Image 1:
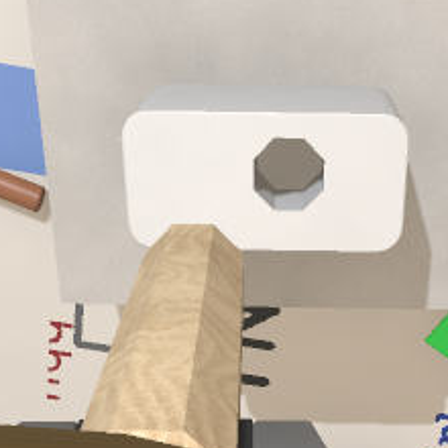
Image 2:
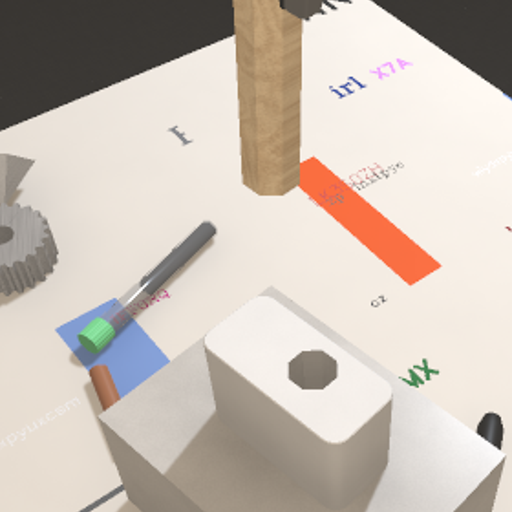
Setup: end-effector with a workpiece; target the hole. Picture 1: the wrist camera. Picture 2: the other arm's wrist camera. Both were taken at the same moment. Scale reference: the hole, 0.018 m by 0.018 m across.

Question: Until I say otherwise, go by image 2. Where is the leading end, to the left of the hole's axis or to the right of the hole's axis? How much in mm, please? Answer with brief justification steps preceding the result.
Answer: Leading end at (271, 178), hole at (312, 369)
Gap along the axis ≈ 83.7 mm
Pushed straight in, it lands at (285, 346)
Its miss has a component of 26.3 px to the left
Scale that way ≈ 2.69 px/mm
Offset = 26.3 / 2.69 = 9.8 mm
Answer: 9.8 mm left
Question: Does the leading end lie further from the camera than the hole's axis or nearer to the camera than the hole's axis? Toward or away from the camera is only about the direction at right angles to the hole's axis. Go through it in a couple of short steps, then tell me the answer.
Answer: Image 2: leading end at (271, 178), hole at (312, 369)
Image 1: leading end at (195, 271), hole at (288, 175)
Let g be the gap along the axis, d the offset away from image 2's camera, and s the offset to the right in image 2
s ≈ -9.8 mm
In image 2 it looks 59.5 mm out along the axis: 0.6 g + 0.8 d + 0.02 s = 59.5
In image 1 it looks 17.6 mm out along the axis: 0.21 g - 0.62 d - 0.76 s = 17.6
Solving: g = 83.6 mm, d = 11.9 mm
Answer: Further
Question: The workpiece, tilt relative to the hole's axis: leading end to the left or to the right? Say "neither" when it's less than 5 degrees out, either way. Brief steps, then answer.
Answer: Leading end at (271, 178)
50 mm back along its center line: (269, 37)
If it were straight, that would be at (259, 35)
The difference has a component of 9.3 px to the right
At about 3.79 px/mm, that's 9.3 / 3.79 = 2.5 mm
Its rear end leans asin(2.5 / 50) = 3° that way, so its leading end points to the left
Answer: neither
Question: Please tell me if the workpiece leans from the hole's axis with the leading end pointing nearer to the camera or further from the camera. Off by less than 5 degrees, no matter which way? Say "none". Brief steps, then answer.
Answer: Leading end at (271, 178)
50 mm back along its center line: (269, 37)
If it were straight, that would be at (259, 35)
The difference has a component of 2.1 px nearer to the camera
At about 2.16 px/mm, that's 2.1 / 2.16 = 1.0 mm
Its rear end leans asin(1.0 / 50) = 1° that way, so its leading end points further from the camera
Answer: none
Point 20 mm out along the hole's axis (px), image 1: (287, 193)
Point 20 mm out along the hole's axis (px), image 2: (311, 336)
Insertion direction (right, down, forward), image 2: [-0.05, 0.63, 0.77]
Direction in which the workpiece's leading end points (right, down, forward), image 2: [-0.10, 0.62, 0.78]
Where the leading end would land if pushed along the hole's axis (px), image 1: (228, 170)
